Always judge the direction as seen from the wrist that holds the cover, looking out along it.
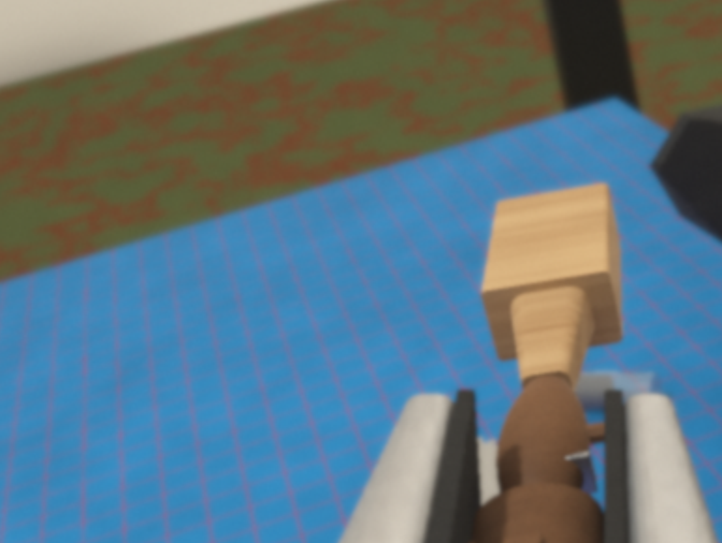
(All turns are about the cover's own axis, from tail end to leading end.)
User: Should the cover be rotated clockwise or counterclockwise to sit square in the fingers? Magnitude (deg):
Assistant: Clockwise, 11 degrees
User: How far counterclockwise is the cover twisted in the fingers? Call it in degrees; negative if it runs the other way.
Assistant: +11
